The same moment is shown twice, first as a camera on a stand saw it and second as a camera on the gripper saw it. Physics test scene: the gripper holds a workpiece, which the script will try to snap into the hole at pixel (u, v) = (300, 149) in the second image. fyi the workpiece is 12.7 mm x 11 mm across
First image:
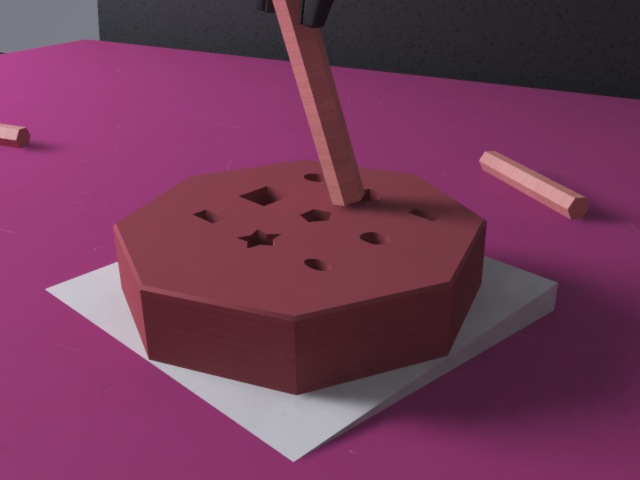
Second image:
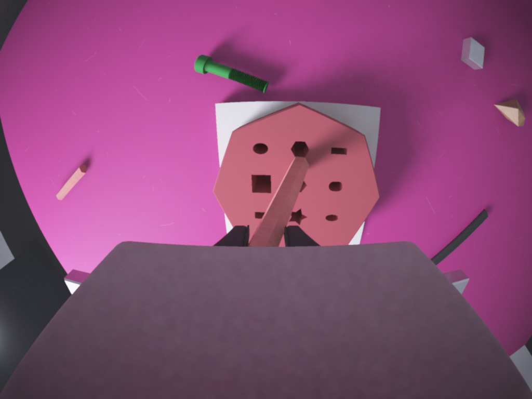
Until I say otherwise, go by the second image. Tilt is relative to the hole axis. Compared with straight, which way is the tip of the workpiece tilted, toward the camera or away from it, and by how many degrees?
Toward the camera, 8°
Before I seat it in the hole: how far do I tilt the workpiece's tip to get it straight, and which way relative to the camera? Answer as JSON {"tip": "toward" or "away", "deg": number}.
{"tip": "away", "deg": 8}
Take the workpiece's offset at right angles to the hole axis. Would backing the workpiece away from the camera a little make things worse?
Yes
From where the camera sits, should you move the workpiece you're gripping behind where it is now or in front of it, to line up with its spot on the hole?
In front
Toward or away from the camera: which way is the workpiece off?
Away from the camera
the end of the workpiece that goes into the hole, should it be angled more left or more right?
left
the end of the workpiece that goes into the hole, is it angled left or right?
right
